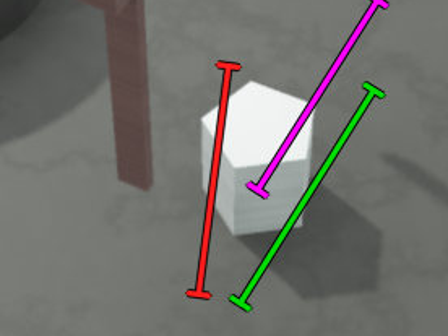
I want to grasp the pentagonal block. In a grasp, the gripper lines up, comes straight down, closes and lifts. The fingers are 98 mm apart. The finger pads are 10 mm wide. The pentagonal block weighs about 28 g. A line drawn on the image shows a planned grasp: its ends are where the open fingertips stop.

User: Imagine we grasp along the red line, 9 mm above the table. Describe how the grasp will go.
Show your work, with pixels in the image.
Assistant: Open fingertips: [198, 294] and [228, 65]
Way in: clear.
The fingers overlap it by 26 mm from their tips.
They meet a corner or a slope.
That's too steep for friction to hold.
Answer: It slips out as the fingers close.
